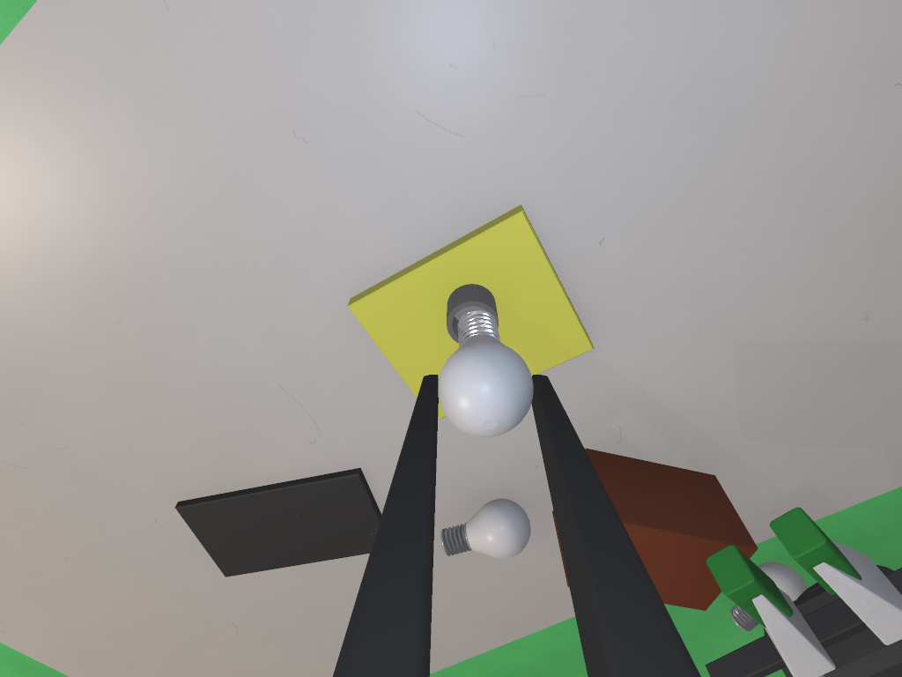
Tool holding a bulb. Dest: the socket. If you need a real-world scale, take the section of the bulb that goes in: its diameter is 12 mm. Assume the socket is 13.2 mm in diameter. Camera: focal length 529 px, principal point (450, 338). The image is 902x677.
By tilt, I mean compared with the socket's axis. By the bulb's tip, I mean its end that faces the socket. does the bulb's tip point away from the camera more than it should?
no
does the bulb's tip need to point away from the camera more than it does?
yes
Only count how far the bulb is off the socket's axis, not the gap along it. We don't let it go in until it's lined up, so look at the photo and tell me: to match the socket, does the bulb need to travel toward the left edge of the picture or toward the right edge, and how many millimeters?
Toward the left edge, 1.4 mm
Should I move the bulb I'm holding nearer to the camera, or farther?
I should move it farther.
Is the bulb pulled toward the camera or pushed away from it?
pulled
